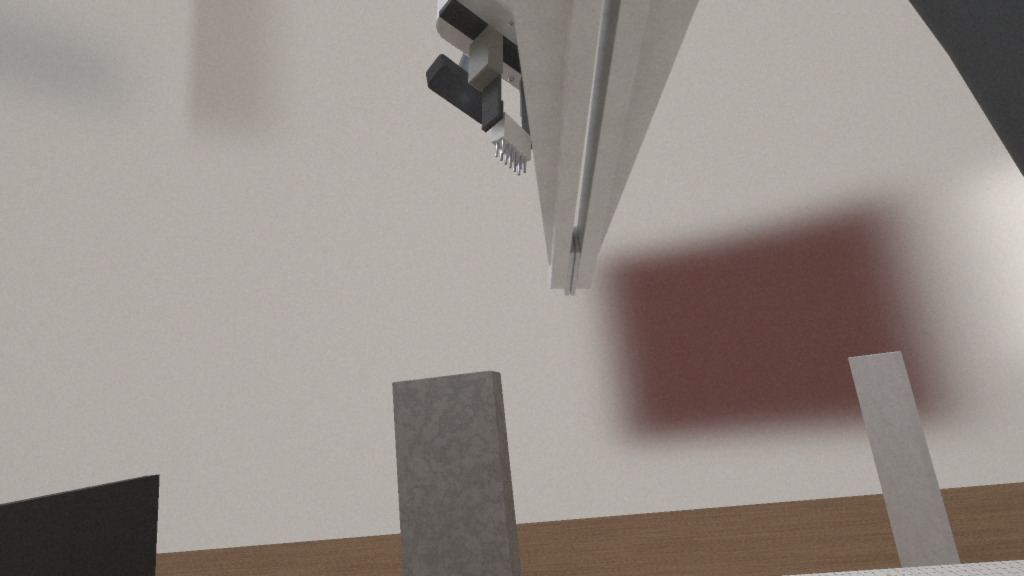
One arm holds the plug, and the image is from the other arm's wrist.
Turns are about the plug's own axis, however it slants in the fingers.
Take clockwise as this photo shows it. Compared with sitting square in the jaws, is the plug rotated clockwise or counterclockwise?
Clockwise

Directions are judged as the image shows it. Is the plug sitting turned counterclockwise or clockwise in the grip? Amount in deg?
Clockwise, 12°
